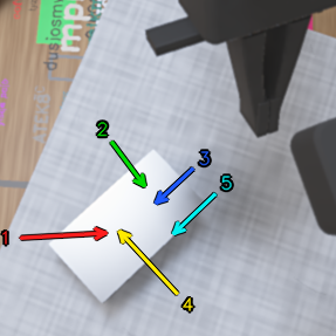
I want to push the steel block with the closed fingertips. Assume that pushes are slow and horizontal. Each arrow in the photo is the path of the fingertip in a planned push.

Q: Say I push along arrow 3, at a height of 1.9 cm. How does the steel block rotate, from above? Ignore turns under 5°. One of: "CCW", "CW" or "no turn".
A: no turn
